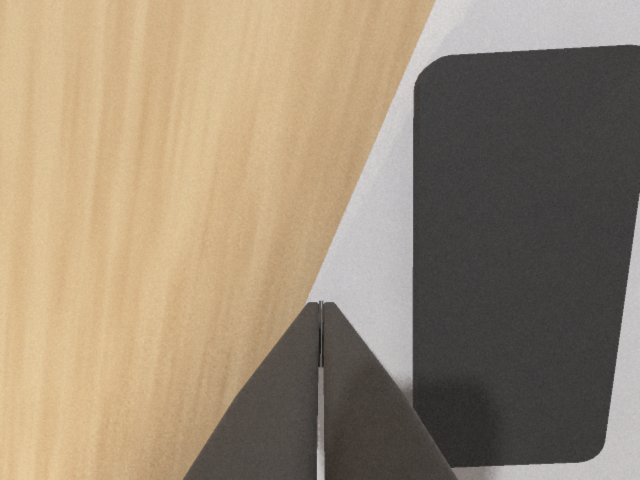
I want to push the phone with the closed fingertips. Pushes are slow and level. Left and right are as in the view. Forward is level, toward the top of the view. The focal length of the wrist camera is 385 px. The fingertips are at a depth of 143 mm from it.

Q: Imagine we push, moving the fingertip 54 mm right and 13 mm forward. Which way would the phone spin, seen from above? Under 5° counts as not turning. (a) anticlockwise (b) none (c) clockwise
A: b

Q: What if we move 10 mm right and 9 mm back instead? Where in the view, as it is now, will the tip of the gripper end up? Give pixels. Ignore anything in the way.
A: (347, 343)

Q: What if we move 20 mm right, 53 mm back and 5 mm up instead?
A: (372, 453)

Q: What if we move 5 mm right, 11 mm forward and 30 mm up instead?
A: (338, 330)

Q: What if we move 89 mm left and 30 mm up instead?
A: (23, 364)

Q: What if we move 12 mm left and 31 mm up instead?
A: (280, 366)

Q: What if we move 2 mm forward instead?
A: (321, 315)
